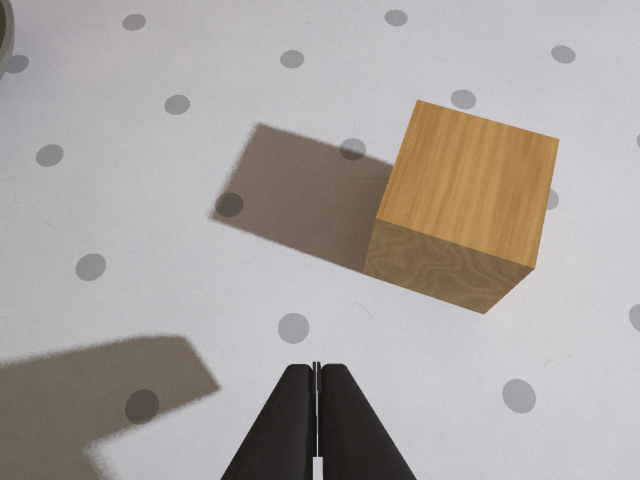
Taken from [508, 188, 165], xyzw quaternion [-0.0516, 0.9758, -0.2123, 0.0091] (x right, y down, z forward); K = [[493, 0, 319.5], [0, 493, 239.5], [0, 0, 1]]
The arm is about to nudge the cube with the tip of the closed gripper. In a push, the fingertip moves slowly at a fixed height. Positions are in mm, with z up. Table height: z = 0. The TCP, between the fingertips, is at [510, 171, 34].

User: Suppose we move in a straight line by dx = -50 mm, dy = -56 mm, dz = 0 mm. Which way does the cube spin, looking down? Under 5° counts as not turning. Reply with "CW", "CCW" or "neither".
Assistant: CCW
